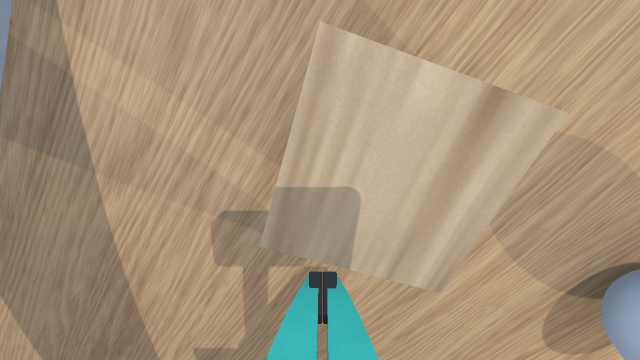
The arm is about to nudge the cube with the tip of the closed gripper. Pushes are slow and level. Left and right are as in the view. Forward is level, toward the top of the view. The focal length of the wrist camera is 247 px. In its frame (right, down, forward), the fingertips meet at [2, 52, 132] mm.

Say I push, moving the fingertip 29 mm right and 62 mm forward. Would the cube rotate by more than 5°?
Yes

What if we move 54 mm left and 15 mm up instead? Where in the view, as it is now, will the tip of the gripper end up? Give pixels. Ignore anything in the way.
[210, 299]

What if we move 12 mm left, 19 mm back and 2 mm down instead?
[302, 299]

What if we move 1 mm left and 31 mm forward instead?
[321, 228]
